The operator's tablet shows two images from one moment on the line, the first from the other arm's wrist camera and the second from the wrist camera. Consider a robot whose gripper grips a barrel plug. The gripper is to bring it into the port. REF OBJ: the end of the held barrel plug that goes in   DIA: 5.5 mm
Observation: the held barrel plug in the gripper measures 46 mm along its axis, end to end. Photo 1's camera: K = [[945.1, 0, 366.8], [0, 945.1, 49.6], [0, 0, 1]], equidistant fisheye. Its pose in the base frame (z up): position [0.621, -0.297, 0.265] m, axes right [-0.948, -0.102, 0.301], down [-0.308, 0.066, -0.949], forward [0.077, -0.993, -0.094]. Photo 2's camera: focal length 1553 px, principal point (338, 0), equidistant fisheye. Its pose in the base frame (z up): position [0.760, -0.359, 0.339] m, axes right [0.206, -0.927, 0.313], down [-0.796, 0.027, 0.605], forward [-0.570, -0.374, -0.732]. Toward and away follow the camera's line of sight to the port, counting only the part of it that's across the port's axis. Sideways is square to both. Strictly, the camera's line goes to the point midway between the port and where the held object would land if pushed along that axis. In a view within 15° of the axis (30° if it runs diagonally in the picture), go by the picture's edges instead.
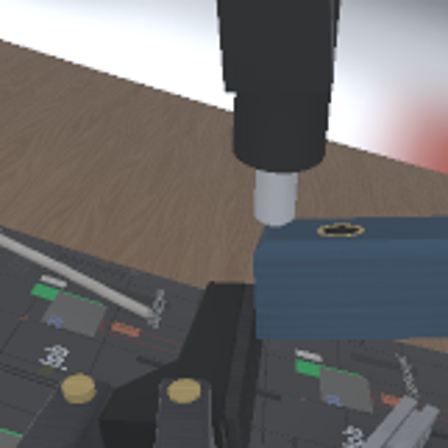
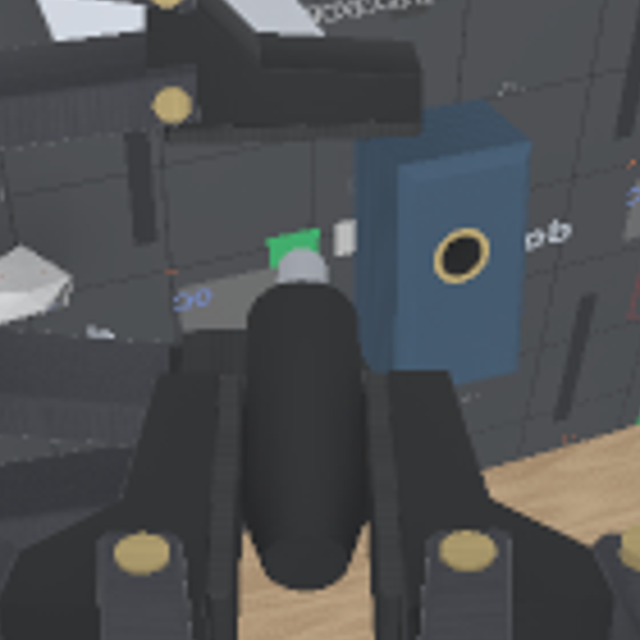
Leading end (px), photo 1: (273, 218)
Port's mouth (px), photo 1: (340, 230)
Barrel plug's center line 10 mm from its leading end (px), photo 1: (278, 155)
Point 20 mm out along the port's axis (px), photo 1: (338, 108)
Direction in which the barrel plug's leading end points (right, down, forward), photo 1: [-0.11, 0.91, 0.40]
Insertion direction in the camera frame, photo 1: [0.01, 1.00, 0.07]
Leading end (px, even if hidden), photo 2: (301, 264)
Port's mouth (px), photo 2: (461, 255)
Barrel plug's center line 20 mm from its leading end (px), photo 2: (303, 378)
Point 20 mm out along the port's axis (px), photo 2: (534, 334)
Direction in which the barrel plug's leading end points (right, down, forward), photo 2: [-0.03, -0.45, 0.89]
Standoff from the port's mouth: 8 mm
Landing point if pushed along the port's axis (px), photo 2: (278, 232)
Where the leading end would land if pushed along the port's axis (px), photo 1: (275, 275)
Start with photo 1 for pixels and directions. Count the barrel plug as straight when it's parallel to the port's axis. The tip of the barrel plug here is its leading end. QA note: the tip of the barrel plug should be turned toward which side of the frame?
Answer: Right
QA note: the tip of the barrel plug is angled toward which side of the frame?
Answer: Left
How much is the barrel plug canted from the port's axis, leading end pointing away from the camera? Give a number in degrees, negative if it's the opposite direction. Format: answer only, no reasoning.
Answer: +20
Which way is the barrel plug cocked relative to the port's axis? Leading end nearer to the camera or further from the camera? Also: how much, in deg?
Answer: Further, 20 degrees
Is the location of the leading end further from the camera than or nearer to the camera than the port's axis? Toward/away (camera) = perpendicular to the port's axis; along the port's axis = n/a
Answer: Nearer
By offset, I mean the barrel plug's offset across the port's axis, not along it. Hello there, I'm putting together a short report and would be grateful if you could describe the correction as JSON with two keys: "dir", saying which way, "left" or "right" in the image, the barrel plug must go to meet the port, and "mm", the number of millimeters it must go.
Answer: {"dir": "right", "mm": 10}
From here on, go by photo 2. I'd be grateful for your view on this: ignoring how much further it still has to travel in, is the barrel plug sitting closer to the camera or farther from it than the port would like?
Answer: closer
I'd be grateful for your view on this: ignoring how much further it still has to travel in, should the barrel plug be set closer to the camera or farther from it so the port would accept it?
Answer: farther
